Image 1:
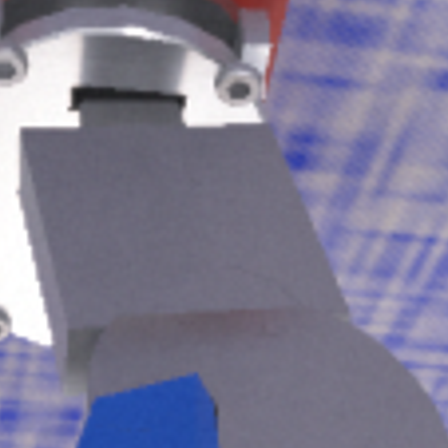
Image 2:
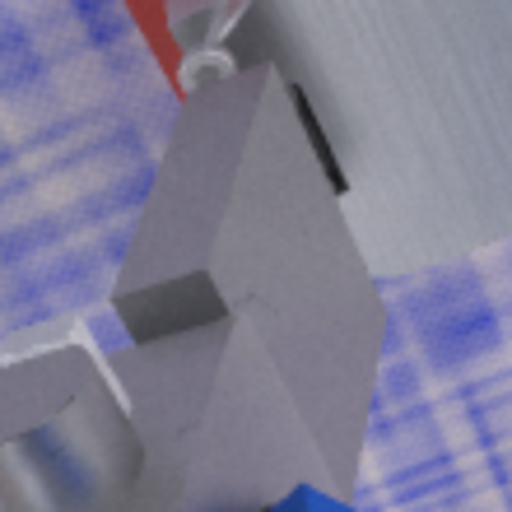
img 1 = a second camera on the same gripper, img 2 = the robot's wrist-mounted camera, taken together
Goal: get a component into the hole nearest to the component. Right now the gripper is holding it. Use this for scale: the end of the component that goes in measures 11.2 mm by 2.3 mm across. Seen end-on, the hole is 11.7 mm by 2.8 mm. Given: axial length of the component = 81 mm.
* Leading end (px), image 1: (127, 110)
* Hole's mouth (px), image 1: (127, 103)
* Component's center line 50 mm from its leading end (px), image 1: (229, 421)
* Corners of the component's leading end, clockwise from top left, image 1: (80, 102), (175, 100), (172, 118), (79, 119)
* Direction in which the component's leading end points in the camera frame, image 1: [-0.22, -0.75, 0.63]
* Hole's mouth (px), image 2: (305, 147)
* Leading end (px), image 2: (305, 154)
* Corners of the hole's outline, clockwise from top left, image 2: (266, 104), (294, 91), (342, 187), (315, 199)
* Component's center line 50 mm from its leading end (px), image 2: (212, 496)
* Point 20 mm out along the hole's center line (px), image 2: (329, 276)
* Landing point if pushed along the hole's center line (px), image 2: (304, 147)
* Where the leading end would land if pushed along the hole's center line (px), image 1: (127, 103)
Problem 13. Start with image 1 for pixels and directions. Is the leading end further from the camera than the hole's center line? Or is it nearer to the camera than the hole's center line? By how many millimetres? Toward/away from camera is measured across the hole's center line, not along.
0 mm
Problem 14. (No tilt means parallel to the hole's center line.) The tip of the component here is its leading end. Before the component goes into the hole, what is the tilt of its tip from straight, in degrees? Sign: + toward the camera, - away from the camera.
-10.5°
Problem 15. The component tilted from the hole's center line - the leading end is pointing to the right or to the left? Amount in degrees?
Left, 10.0 degrees
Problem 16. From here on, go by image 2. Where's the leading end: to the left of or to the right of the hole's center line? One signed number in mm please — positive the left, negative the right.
0
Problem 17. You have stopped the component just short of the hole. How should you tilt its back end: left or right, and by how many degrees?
Right, 13.3°
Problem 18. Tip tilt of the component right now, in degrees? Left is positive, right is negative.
-13.3°
